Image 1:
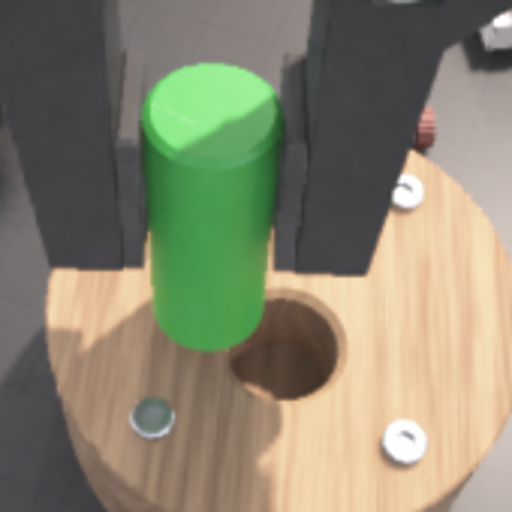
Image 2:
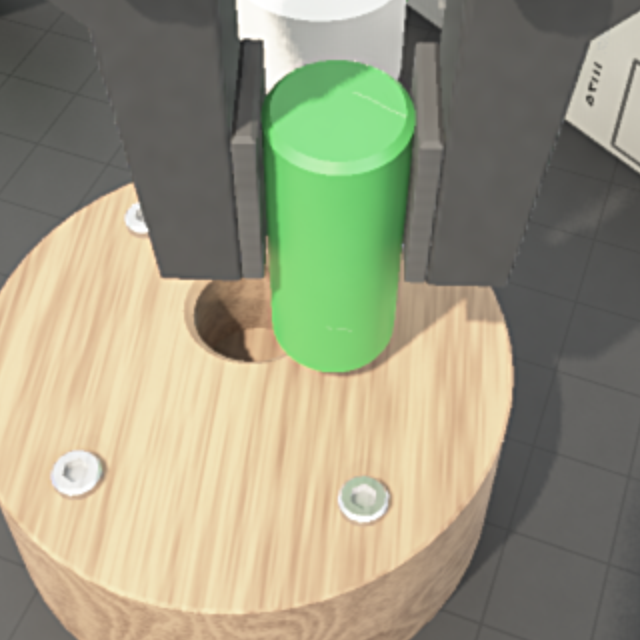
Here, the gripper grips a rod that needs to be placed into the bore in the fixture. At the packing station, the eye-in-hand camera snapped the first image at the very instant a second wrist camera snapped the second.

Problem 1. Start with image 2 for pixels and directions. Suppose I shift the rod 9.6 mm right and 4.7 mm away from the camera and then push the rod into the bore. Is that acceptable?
No. That move goes the wrong way. Tilt the rod's tail end 4° away from the camera, pivoting on its bottom. Move the rod 9.6 mm left and 4.7 mm away from the camera. Then guide it straight in.
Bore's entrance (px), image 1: [283, 344]
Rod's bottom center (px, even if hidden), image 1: [208, 305]
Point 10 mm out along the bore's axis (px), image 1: [289, 309]
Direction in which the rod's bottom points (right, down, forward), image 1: [-0.02, 0.60, 0.80]
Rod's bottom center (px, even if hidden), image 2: [333, 322]
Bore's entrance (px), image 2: [253, 306]
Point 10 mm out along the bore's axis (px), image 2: [249, 254]
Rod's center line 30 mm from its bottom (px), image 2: [337, 161]
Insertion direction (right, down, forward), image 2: [-0.02, 0.66, 0.75]
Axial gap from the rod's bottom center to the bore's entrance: 2.7 mm
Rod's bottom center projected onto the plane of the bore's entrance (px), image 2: [332, 335]
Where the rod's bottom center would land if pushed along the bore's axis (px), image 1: [207, 314]
